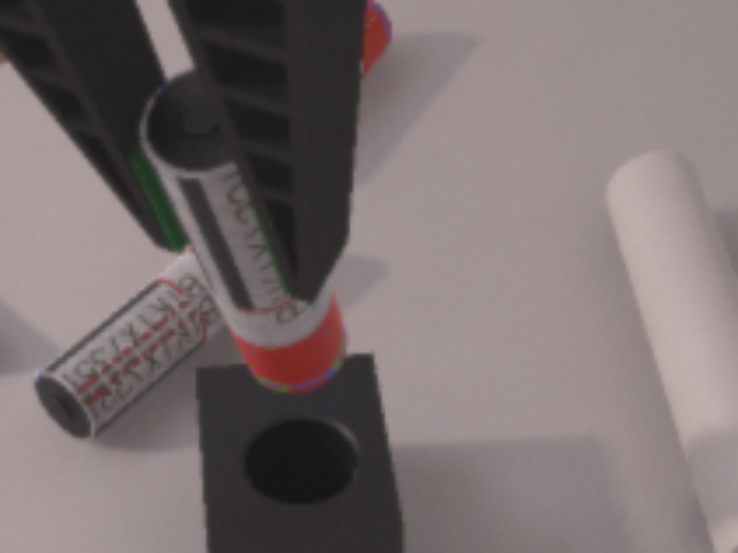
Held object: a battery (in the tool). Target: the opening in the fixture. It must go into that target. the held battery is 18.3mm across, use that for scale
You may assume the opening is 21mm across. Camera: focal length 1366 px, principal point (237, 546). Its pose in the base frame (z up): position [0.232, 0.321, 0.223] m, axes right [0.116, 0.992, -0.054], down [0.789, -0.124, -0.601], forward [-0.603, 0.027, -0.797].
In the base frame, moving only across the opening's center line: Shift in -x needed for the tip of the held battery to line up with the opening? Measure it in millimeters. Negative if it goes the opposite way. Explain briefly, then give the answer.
Move right ≈ 0.2 mm, along [0.12, 0.99, 0.00]
Move away from the camera ≈ -6.4 mm, along [-0.99, 0.12, 0.00]
x: 0.2 × 0.12 + -6.4 × -0.99 = 6.4 mm
=> -6.4
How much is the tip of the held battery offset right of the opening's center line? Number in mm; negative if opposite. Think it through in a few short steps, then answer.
Tip at (296, 346), opening at (300, 457)
Gap along the axis ≈ 22.5 mm
Pushed straight in, it lands at (298, 432)
Its miss has a component of 1.1 px left
Scale that way ≈ 5.33 px/mm
Offset = 1.1 / 5.33 = 0.2 mm
=> -0.2
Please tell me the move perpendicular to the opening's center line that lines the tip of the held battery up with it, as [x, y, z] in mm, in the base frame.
[6.4, -0.6, 0.0]
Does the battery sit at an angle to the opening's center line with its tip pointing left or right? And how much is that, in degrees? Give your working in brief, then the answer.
Tip at (296, 346)
50 mm back along its center line: (231, 183)
If it were straight, that would be at (289, 102)
The difference has a component of 59.6 px left
At about 6.9 px/mm, that's 59.6 / 6.9 = 8.6 mm
Its rear end leans asin(8.6 / 50) = 10° that way, so its tip points right
=> Right, 10°
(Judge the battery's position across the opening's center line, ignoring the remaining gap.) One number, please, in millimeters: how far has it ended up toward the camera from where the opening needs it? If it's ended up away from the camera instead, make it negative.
-6.4 mm
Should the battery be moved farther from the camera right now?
No
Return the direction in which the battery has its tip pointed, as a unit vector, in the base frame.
[-0.26, 0.21, -0.94]
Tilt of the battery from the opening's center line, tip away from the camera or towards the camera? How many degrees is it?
Away, 17°
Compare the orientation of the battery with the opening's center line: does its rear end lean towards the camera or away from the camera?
Towards
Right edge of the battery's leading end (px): (347, 340)
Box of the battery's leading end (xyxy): [246, 301, 347, 393]
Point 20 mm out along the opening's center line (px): (298, 383)
